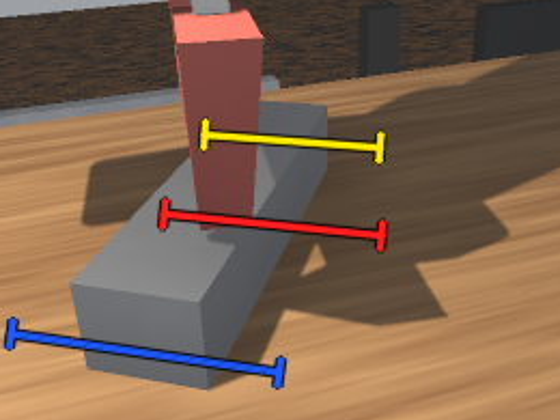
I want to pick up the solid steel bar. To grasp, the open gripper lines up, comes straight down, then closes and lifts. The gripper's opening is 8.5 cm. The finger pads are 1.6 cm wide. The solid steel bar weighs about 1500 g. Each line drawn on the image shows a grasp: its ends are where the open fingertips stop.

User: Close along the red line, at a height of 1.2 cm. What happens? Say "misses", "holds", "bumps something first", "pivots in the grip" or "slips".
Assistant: holds
